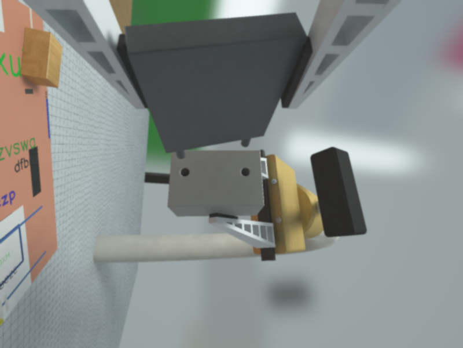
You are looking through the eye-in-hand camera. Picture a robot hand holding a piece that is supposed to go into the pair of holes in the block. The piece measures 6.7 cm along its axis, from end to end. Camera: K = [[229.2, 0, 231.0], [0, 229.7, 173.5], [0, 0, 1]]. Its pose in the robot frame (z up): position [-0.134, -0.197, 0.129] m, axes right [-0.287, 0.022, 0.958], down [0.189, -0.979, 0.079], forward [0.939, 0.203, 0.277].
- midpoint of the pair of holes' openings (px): [215, 171]
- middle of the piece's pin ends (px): [213, 149]
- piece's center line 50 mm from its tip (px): [217, 79]
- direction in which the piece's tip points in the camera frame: [-0.09, 0.35, 0.93]
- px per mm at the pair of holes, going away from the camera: 1.6
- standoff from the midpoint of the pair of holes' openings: 12.6 mm
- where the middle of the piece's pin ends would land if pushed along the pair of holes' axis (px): [214, 159]
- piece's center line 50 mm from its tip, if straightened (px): [209, 79]
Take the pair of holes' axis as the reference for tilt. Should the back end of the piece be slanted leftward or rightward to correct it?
It should be slanted leftward.
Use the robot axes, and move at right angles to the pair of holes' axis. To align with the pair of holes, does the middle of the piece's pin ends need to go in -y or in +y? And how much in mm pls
-y, 7.7 mm
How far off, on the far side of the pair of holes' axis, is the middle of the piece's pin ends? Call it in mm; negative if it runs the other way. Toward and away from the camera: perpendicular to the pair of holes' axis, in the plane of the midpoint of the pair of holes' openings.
7.8
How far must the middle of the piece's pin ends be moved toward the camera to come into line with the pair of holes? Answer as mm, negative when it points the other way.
7.8
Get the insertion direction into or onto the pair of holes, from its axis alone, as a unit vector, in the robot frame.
[0.96, -0.15, 0.24]
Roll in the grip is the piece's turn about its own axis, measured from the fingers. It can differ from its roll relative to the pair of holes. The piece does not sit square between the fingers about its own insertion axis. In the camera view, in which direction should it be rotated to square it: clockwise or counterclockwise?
Clockwise
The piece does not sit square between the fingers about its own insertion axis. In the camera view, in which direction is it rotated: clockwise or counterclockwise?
Counterclockwise
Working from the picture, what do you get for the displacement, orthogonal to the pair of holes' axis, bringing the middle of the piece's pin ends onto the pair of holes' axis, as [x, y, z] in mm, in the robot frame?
[-1.4, -7.7, 0.5]
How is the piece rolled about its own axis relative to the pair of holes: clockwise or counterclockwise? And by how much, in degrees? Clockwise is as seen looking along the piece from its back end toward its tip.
counterclockwise, 13 degrees
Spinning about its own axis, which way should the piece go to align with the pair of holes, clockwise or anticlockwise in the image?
It should go clockwise.
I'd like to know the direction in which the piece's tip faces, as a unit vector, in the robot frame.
[0.97, -0.16, 0.20]
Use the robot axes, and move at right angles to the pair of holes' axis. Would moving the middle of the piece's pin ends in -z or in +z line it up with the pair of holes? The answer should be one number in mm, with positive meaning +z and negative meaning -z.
0.5
